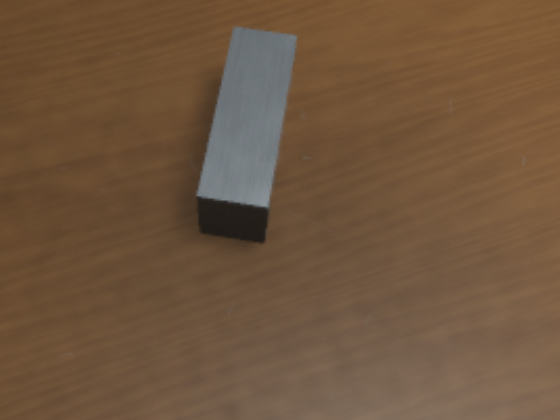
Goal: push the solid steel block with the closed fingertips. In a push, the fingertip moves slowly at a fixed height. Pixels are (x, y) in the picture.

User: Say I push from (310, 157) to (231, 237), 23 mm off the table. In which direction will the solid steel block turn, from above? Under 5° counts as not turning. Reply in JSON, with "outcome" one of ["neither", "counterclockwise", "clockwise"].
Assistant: {"outcome": "clockwise"}
